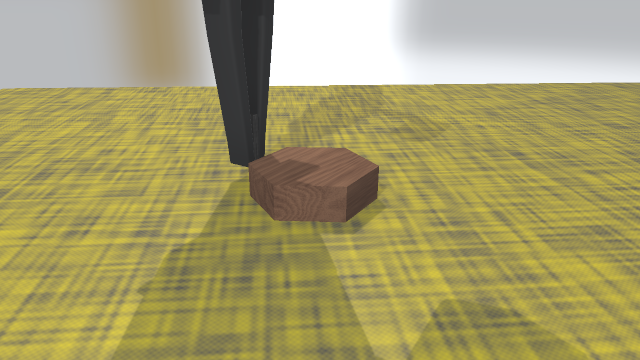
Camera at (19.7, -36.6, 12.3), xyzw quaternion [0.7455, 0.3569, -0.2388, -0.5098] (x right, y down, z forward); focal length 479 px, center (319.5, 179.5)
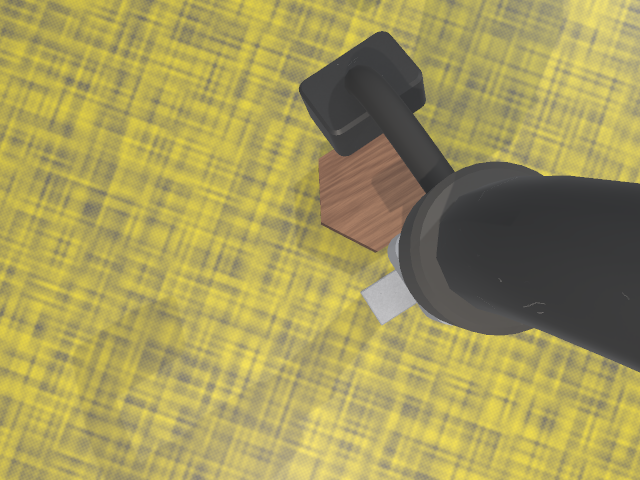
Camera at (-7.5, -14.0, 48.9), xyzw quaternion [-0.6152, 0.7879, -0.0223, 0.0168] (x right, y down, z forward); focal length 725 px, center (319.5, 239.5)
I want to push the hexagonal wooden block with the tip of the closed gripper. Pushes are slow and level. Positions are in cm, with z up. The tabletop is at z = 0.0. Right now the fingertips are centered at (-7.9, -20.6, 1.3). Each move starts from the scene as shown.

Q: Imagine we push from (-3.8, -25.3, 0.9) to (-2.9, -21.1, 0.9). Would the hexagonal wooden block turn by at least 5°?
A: No

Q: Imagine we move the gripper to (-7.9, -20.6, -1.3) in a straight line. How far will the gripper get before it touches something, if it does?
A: About 1.3 cm

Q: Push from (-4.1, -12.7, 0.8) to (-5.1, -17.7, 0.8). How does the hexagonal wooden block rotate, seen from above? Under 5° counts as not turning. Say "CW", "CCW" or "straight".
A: CCW

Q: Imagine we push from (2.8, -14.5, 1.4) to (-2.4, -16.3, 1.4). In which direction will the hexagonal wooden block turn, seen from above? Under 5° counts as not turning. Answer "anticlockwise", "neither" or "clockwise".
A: anticlockwise

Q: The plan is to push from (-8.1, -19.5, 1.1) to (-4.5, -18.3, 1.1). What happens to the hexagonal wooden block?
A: It slides, and turns clockwise by about 5° (seen from above).

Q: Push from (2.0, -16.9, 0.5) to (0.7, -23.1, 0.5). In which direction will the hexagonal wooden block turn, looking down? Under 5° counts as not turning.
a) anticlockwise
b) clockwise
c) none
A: b

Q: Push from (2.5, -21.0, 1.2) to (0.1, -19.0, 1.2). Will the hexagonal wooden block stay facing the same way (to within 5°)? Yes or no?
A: No

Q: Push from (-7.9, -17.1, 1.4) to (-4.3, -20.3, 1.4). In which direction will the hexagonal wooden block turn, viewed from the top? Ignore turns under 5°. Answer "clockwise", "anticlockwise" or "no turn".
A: anticlockwise

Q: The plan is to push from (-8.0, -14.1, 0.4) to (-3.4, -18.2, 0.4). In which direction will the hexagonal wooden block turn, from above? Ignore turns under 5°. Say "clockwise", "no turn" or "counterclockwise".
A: no turn

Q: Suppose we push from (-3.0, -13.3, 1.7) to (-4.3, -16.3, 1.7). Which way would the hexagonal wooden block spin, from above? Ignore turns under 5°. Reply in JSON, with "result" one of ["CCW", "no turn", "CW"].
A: {"result": "CCW"}
